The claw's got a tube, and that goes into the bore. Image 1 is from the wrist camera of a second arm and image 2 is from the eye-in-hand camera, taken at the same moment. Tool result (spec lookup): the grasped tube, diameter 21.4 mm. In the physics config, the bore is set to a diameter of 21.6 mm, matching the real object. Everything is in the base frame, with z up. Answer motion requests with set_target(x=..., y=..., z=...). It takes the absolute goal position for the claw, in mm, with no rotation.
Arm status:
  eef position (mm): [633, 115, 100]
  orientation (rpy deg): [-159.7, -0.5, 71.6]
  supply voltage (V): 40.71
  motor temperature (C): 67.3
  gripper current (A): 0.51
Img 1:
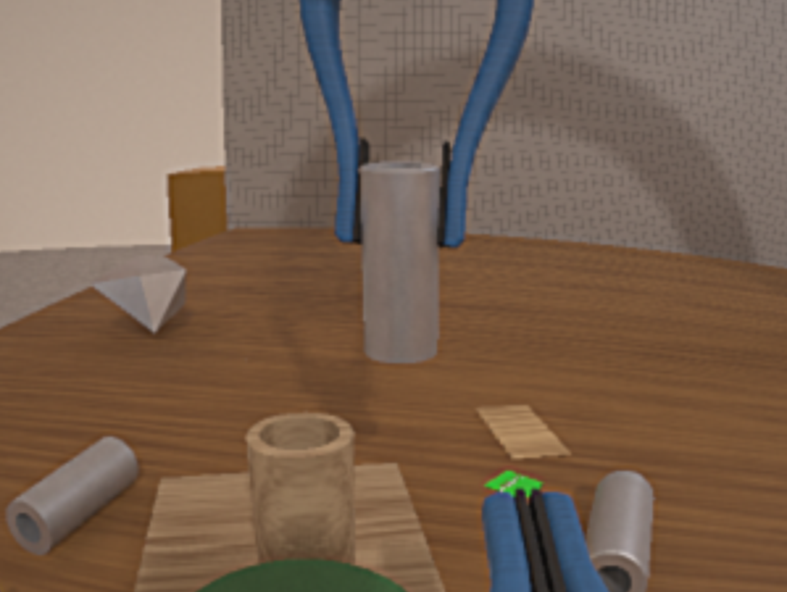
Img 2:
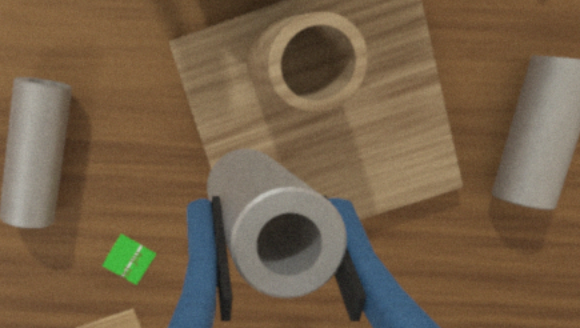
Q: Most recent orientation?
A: [-159.7, -0.5, 71.6]

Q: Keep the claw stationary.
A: set_target(x=633, y=115, z=100)
